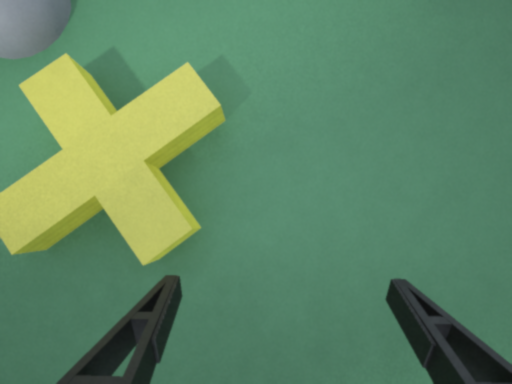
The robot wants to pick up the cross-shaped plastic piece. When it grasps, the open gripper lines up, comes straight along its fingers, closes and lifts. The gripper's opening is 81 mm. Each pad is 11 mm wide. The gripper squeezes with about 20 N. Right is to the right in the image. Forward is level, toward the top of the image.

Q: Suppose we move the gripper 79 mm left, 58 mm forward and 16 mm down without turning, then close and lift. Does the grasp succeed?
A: Yes.
